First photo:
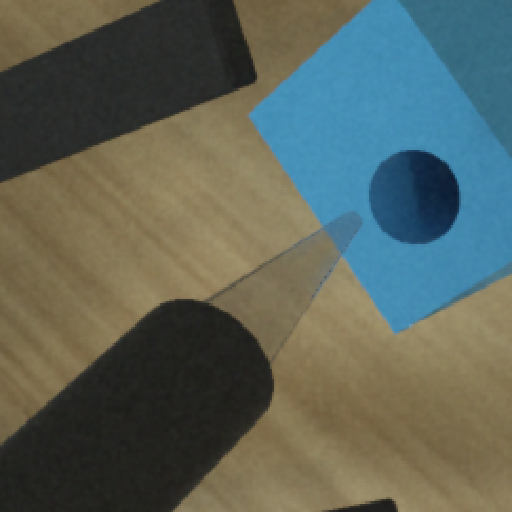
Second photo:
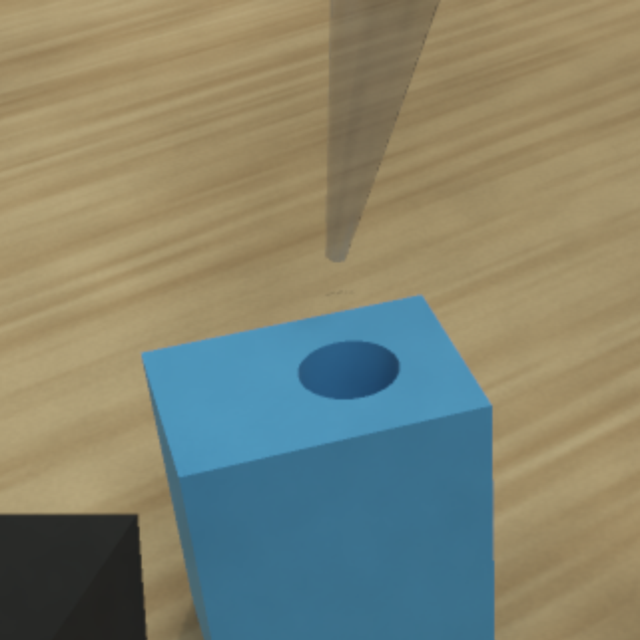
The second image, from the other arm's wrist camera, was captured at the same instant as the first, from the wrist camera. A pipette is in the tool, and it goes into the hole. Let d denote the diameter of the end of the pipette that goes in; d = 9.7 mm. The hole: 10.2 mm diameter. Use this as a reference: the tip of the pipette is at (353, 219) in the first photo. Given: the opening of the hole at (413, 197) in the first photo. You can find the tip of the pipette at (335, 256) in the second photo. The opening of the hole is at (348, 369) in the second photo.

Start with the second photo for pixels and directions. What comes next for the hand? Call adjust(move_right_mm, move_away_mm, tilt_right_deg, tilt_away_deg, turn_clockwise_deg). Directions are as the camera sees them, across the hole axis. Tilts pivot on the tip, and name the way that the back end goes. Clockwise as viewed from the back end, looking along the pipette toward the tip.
adjust(0.3, -0.7, -14, 1, 0)
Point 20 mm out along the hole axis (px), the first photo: (305, 242)
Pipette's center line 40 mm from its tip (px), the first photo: (132, 434)
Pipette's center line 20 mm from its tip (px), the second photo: (373, 54)
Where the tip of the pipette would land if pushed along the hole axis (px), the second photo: (345, 365)
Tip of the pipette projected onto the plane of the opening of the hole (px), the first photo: (418, 193)

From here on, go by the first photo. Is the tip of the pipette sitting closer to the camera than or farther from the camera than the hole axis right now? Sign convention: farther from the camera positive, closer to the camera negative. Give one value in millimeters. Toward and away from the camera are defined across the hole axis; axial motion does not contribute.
-1
